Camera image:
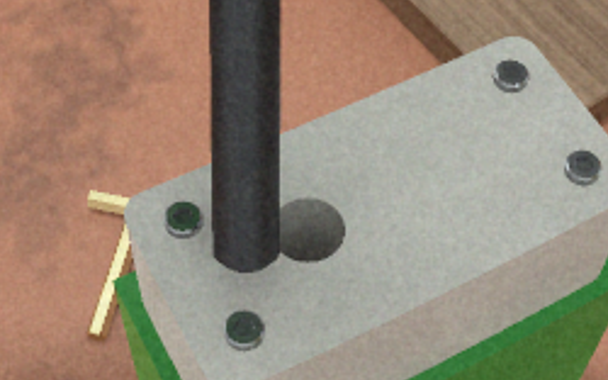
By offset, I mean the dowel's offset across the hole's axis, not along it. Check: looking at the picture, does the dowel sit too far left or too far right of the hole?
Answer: Too far left
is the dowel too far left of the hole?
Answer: yes
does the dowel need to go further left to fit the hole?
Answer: no
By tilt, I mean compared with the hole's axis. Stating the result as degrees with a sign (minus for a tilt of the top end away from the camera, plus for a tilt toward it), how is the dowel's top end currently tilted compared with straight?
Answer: -33°
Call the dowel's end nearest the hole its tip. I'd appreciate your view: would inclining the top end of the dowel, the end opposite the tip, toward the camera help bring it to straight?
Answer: Yes
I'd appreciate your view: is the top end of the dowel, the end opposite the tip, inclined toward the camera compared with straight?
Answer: No
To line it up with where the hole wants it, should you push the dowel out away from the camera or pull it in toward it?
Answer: Push out
